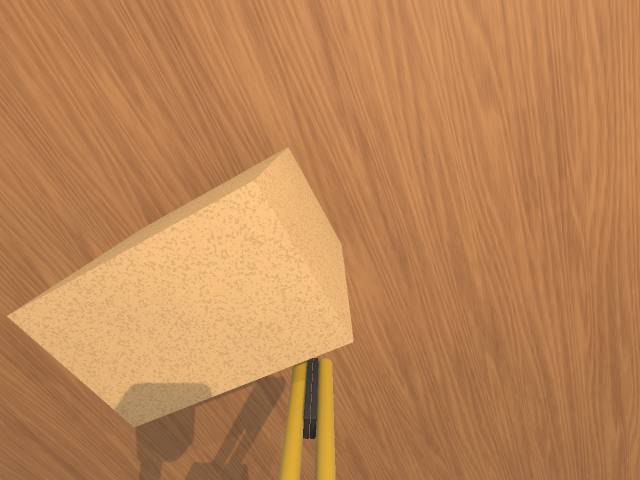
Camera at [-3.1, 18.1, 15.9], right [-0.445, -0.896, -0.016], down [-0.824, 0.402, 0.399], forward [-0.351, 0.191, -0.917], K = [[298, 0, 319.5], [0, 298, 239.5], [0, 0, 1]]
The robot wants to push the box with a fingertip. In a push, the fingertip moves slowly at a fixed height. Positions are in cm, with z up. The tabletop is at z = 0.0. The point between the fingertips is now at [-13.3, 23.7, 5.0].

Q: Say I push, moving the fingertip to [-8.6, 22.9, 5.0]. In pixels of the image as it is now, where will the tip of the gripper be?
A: [280, 288]

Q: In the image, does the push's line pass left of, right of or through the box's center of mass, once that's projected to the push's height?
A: Right of it

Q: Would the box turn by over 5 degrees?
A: Yes
